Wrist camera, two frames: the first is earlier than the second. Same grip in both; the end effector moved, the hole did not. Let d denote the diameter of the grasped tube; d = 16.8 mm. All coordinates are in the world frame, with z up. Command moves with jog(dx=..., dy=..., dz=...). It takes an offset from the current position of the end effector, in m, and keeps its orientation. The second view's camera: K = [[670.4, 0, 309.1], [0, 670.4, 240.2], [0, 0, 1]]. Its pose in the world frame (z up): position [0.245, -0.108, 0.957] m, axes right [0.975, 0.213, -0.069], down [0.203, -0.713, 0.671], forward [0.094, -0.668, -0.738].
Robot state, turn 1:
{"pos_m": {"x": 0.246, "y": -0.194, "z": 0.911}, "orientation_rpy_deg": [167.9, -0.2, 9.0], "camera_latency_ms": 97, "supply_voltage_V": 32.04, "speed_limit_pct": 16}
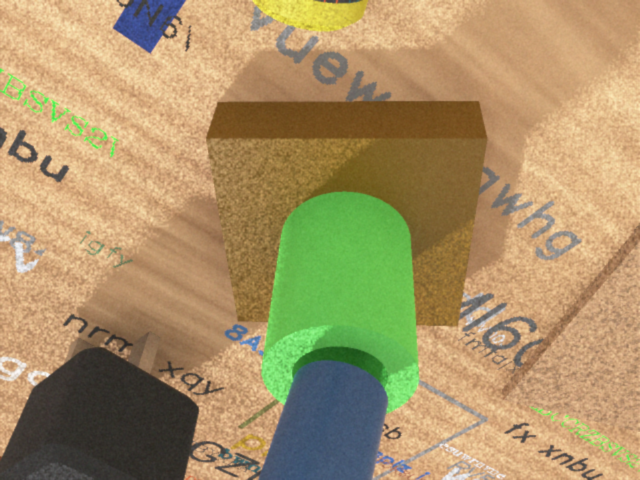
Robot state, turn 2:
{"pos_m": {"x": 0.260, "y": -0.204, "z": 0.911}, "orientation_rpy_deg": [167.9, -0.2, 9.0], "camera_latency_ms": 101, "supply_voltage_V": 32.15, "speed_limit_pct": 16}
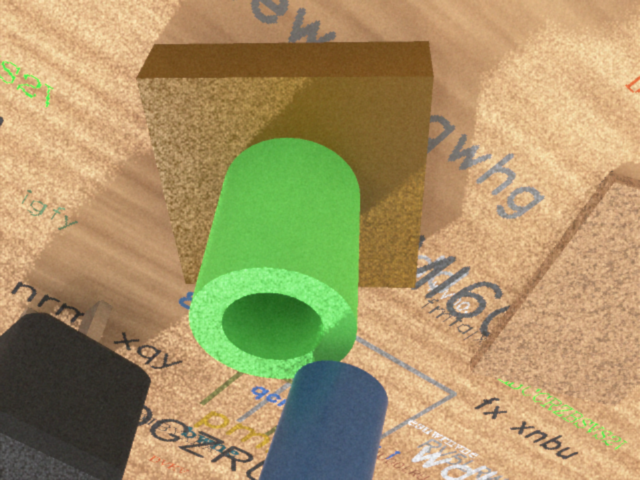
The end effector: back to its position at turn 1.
jog(dx=-0.014, dy=0.010, dz=0.000)

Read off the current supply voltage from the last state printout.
32.15 V

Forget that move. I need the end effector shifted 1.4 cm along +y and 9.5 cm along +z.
jog(dx=0.000, dy=0.014, dz=0.095)
